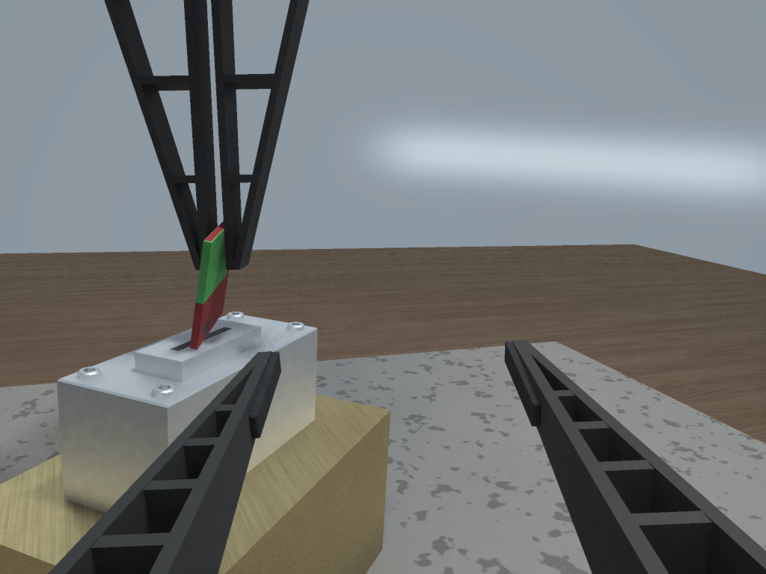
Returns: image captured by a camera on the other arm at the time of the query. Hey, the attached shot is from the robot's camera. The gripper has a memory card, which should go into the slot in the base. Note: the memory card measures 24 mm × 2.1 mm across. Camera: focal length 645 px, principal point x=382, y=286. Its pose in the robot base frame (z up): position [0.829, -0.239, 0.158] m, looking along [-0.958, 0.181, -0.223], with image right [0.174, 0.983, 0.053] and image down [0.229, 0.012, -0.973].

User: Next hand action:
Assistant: Swing the memory card's top 7° left and 13° farther from the camera, pivoting on its bottom. Twist it 20° clockwise, as seen from its top. Move the memory card 1.2 mm left and 0.8 mm closer to the camera. Then guide it straight in.
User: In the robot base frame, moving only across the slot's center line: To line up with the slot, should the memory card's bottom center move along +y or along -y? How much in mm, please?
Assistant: -y, 1.2 mm
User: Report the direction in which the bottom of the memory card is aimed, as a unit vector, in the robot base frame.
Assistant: [-0.21, -0.14, -0.97]
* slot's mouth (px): x=202, y=338
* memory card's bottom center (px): x=207, y=329
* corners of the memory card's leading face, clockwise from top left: x=216, y=311, x=222, y=313, x=197, y=350, x=189, y=348
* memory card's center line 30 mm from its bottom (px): x=220, y=234
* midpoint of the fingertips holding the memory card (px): x=222, y=267
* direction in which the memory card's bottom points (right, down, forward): [-0.23, 0.89, 0.39]
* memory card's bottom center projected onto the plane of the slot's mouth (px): x=207, y=337
